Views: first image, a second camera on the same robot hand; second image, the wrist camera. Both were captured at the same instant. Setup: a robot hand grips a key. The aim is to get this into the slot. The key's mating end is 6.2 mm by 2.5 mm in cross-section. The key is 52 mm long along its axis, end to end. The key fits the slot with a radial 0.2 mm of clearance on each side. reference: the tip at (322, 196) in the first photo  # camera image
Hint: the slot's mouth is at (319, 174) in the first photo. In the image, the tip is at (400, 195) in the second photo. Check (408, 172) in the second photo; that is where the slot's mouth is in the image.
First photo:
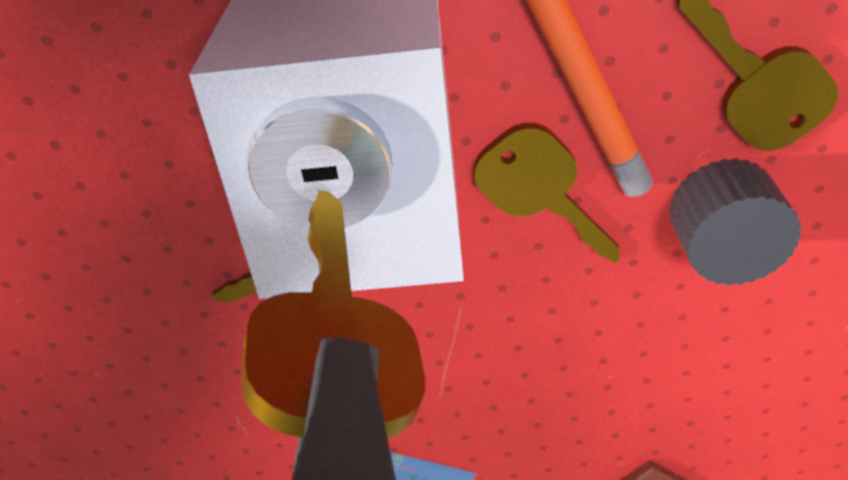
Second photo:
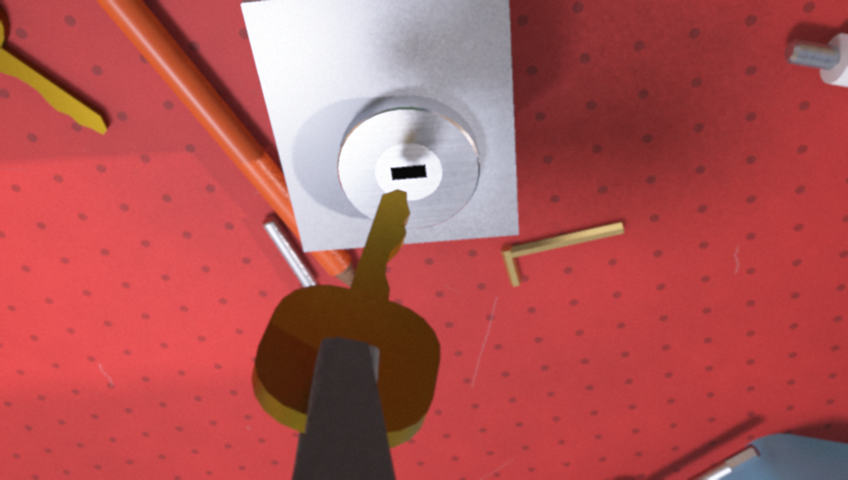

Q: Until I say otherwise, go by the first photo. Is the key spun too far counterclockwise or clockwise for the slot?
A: Clockwise
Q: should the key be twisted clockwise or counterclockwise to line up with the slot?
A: counterclockwise
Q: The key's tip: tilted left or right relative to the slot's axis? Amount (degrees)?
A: 8° left
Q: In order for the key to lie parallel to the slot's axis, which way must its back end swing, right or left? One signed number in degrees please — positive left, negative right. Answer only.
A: 8
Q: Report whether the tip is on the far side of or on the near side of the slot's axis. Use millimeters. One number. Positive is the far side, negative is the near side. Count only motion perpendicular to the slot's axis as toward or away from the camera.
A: -0.3
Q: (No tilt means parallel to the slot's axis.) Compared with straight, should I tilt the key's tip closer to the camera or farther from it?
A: Closer to the camera.
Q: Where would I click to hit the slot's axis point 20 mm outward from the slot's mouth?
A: (307, 239)
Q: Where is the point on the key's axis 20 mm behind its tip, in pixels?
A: (327, 267)
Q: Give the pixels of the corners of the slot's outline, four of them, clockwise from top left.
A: (300, 168), (336, 165), (339, 179), (303, 182)
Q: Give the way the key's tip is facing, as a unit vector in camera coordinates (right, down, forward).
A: [-0.14, -0.59, 0.79]
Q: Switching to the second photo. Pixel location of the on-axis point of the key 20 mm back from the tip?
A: (378, 266)
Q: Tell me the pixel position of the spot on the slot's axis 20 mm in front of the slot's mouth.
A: (405, 237)
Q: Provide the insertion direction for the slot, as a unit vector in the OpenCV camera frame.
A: [0.01, -0.60, 0.80]
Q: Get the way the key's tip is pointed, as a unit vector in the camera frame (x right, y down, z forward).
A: [0.14, -0.59, 0.79]
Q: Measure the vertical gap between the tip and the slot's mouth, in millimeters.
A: 7.6
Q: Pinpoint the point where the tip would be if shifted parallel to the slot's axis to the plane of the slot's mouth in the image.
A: (402, 172)
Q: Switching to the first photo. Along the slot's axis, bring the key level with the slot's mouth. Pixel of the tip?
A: (326, 173)
